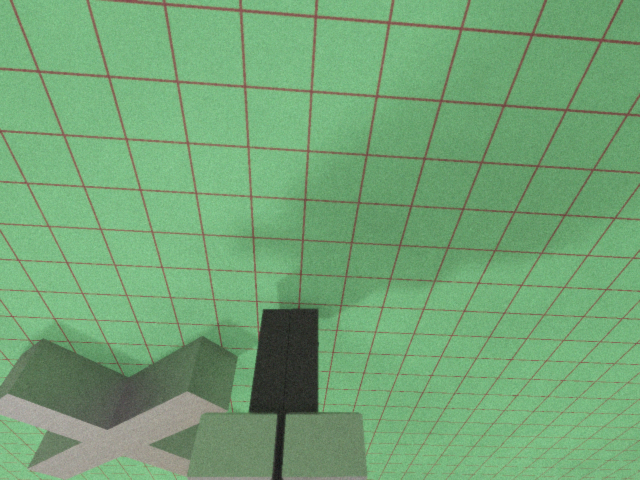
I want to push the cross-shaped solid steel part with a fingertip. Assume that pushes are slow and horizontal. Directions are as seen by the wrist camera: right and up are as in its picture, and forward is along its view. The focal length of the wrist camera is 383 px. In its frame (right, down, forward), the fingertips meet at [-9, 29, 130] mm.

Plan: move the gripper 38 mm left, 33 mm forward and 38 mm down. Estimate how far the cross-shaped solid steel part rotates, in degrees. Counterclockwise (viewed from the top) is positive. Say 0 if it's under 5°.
-15

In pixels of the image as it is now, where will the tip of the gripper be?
[207, 396]

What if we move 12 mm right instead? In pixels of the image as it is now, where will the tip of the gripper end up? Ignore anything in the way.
[326, 325]
